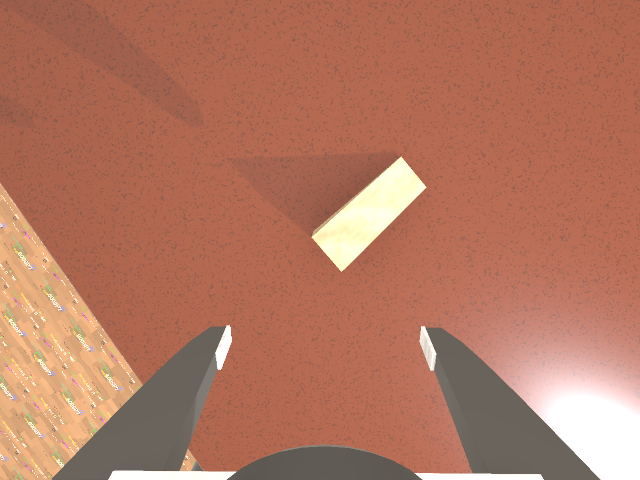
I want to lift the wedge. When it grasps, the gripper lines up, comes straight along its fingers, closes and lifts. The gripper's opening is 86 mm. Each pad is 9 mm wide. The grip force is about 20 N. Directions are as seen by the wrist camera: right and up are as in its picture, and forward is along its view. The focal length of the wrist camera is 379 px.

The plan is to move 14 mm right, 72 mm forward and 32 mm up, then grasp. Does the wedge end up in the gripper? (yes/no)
no

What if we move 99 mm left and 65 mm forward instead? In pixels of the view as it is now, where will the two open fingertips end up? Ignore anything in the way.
[98, 307] and [234, 308]

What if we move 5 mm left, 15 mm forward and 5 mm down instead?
[227, 335] and [401, 336]

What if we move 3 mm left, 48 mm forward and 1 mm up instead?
[245, 311] and [393, 311]

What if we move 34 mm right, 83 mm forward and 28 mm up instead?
[310, 261] and [438, 261]
